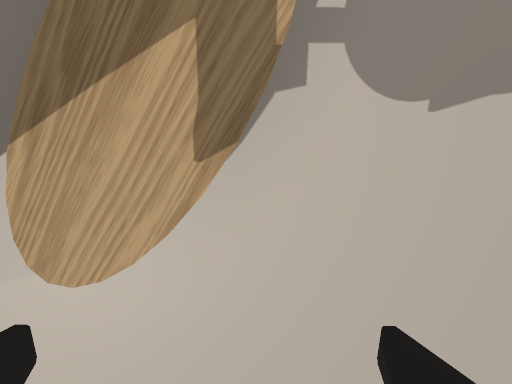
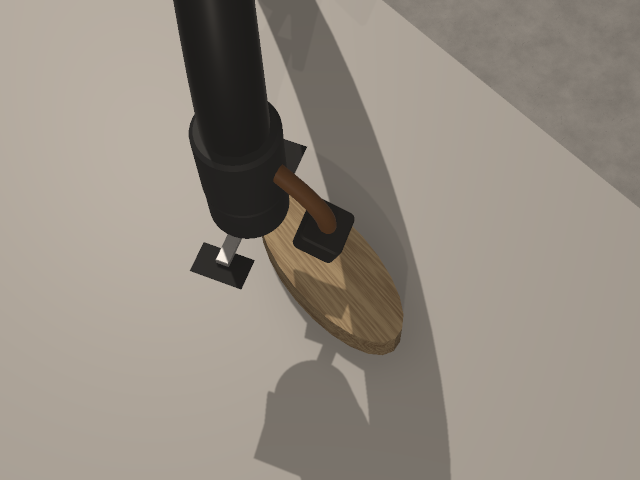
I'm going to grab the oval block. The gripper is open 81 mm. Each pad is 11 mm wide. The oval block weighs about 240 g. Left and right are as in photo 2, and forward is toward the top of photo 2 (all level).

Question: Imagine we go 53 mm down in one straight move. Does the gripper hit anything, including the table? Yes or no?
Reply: No
